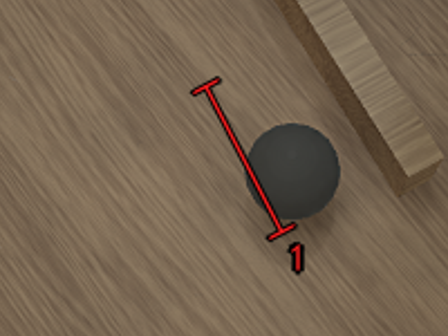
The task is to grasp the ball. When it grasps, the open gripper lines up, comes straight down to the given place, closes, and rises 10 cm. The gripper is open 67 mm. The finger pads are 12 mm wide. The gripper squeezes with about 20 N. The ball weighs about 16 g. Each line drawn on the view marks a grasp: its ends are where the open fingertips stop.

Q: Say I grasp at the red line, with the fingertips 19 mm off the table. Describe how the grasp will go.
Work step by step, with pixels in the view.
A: Open fingertips: [205, 86] and [281, 231]
Way in: clear.
The fingers overlap it by 15 mm from their tips.
They meet a corner or a slope.
That's too steep for friction to hold.
Answer: It slips out as the fingers close.
